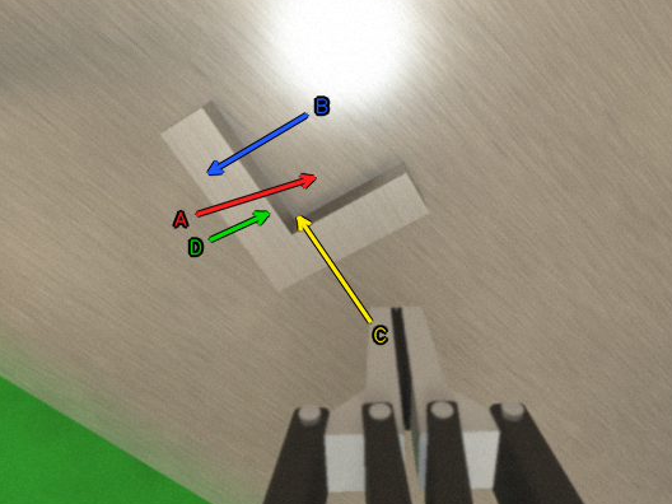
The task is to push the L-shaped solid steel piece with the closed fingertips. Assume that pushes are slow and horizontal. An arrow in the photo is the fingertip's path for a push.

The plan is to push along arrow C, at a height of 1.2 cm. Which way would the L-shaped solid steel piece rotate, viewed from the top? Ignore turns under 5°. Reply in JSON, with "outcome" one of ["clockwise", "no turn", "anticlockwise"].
{"outcome": "no turn"}
